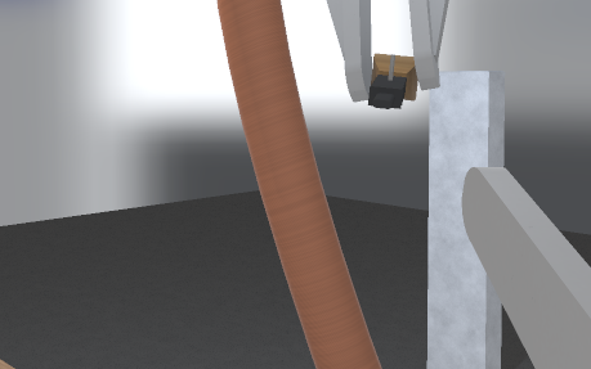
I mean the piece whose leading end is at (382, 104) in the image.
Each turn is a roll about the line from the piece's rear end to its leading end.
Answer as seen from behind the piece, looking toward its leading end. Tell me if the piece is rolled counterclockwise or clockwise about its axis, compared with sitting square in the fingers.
counterclockwise
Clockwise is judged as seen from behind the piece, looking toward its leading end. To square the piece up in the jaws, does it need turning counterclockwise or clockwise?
clockwise
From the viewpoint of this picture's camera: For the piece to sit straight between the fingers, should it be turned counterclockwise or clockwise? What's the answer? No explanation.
counterclockwise
